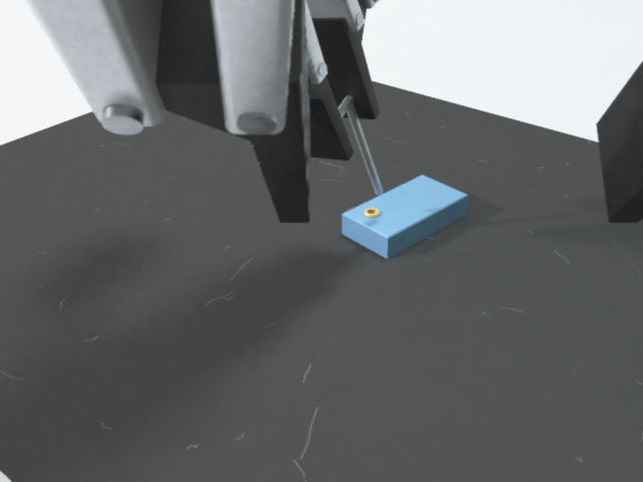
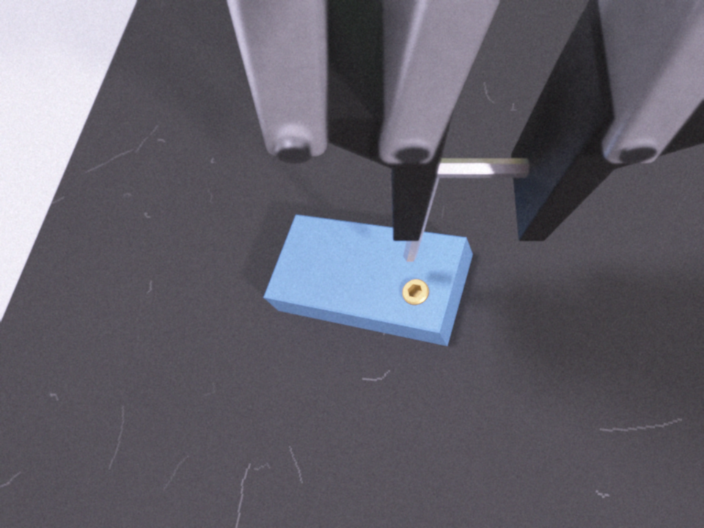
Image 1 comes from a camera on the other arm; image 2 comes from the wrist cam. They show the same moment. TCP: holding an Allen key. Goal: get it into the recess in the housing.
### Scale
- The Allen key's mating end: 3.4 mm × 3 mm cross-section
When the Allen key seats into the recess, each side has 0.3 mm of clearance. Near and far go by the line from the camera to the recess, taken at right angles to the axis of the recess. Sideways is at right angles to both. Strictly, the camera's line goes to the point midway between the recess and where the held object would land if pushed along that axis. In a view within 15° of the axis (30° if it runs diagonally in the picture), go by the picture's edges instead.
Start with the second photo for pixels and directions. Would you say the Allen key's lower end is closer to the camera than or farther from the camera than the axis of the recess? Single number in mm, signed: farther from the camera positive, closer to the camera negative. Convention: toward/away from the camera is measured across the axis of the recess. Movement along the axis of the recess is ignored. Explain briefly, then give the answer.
The second photo: bottom at (409, 256), recess at (414, 290)
The first photo: bottom at (379, 192), recess at (371, 211)
Let g be the gap along the axis, d the offset away from the second photo's camera, and s the offset to the right in the second photo
s ≈ 3.3 mm
In the second photo it looks 7.9 mm out along the axis: 0.47 g + 0.88 d - 0.02 s = 7.9
In the first photo it looks 8.0 mm out along the axis: 0.86 g - 0.5 s = 8.0
Solving: g = 11.2 mm, d = 3.1 mm
Answer: 3.1
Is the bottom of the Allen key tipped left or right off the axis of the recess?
left
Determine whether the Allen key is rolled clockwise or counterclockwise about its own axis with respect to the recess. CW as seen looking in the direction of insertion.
counterclockwise
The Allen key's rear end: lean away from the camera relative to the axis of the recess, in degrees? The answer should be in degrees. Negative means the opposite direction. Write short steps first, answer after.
Bottom at (409, 256)
10 mm back along its center line: (413, 242)
If it were straight, that would be at (399, 237)
The difference has a component of 9.9 px closer to the camera
At about 3.61 px/mm, that's 9.9 / 3.61 = 2.7 mm
Its rear end leans asin(2.7 / 10) = 16° that way, so its bottom points farther from the camera
Answer: -16
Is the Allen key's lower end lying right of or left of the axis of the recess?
right
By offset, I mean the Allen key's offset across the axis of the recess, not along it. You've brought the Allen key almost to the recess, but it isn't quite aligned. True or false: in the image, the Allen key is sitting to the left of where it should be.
False
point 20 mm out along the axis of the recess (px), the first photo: (372, 170)
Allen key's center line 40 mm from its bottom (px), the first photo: (353, 118)
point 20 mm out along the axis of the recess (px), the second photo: (394, 256)
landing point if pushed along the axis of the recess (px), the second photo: (420, 275)
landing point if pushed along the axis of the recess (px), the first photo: (378, 215)
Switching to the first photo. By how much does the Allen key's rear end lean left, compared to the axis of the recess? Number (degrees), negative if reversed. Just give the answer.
16
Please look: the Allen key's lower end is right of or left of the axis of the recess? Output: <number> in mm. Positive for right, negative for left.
3.2
